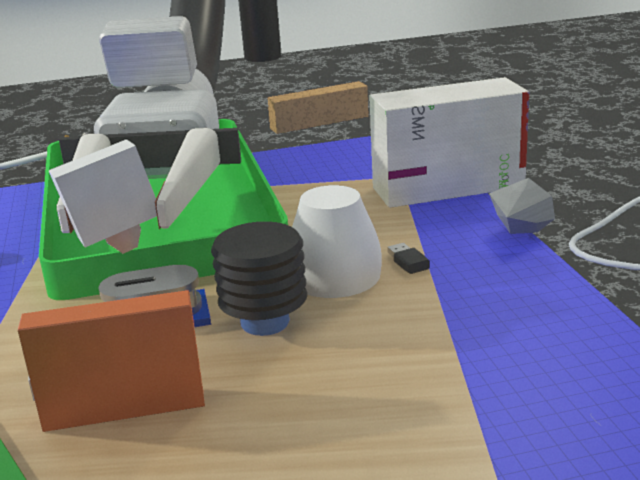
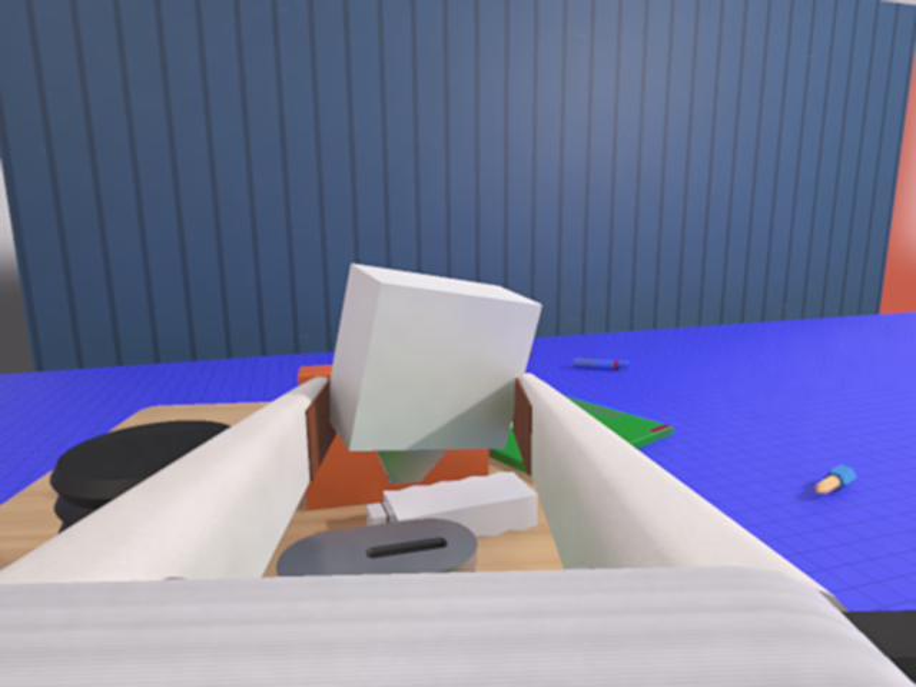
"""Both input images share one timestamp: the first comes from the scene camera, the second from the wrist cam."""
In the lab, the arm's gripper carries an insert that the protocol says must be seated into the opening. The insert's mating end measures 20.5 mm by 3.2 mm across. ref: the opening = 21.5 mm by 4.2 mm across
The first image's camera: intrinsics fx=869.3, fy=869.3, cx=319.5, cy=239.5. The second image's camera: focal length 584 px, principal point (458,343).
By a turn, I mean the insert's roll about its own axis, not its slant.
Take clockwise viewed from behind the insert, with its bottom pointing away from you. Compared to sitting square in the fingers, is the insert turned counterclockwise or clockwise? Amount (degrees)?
Counterclockwise, 27°
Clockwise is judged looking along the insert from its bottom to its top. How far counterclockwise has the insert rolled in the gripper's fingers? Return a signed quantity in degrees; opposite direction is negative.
-27
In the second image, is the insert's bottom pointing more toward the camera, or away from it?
Away
